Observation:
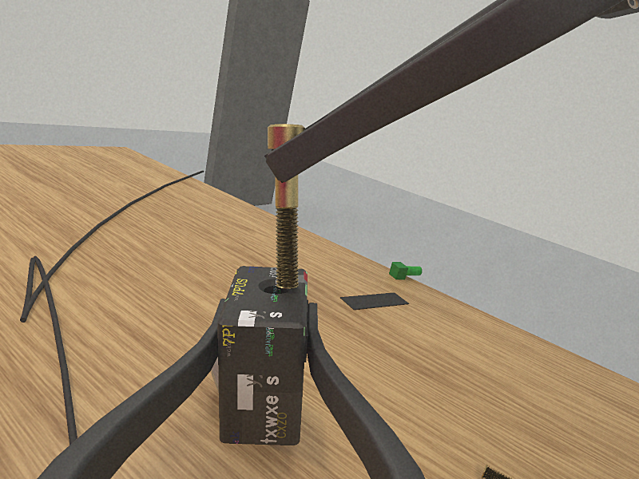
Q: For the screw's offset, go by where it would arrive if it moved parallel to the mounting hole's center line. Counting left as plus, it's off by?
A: -4 mm
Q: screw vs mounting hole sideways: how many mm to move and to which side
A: 4 mm, left
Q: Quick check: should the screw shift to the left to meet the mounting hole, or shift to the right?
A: It should shift to the left.
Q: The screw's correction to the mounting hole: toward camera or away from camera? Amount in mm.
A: Away from camera, 2 mm.
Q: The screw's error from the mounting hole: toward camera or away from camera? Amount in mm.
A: Toward camera, 2 mm.
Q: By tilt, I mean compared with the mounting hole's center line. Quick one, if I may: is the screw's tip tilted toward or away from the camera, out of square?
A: Toward
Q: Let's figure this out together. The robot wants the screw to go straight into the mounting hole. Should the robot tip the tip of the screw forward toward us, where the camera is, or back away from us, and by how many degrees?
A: Back away from us, 10.8 degrees.
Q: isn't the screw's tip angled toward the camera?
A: yes
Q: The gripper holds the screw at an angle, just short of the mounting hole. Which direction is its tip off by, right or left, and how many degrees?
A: Right, 2.4 degrees
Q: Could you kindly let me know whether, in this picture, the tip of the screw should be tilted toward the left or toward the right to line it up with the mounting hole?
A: The tip should be tilted toward the left.
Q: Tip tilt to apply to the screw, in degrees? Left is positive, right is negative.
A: +2.4°
